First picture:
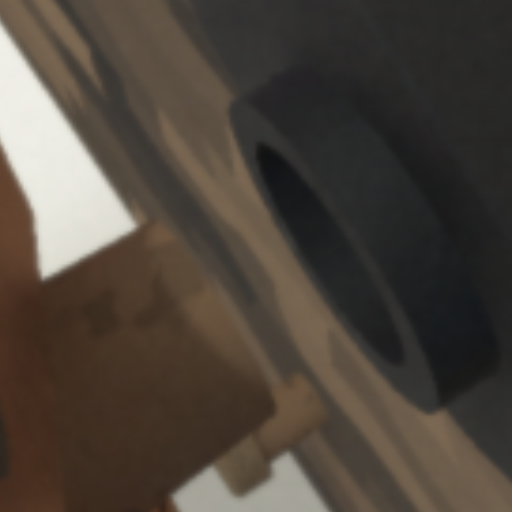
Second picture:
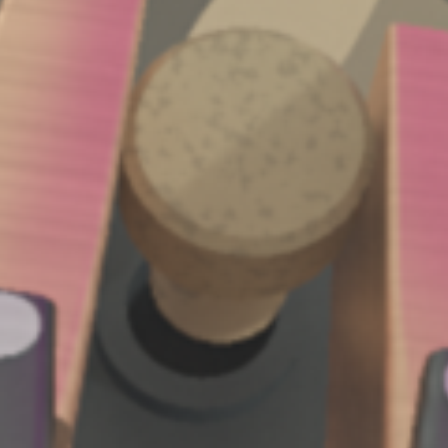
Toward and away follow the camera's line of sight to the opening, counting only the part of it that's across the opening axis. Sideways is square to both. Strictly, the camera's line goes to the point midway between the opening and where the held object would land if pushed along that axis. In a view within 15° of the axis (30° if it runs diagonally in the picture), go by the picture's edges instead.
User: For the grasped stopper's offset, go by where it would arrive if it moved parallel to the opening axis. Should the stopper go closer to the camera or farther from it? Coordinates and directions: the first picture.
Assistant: Farther

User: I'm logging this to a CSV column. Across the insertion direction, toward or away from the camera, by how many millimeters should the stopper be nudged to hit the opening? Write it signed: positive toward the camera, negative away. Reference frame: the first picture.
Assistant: -1

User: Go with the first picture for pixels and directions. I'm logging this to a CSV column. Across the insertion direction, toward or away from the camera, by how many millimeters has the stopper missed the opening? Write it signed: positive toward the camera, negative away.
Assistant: 1
